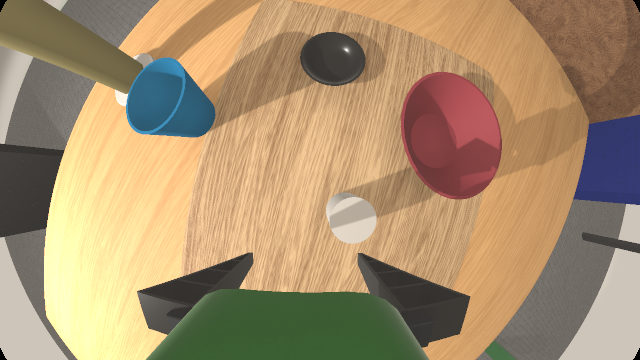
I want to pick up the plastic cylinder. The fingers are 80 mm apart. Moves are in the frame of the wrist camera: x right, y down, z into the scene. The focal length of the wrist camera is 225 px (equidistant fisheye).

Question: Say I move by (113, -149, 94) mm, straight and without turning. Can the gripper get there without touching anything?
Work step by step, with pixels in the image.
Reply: Path of the gripper's tip: (304, 259) to (402, 107)
Height above the table: 104 mm to 12 mm
After 103 mm, a finger hits the bowl at (409, 161).
Answer: No
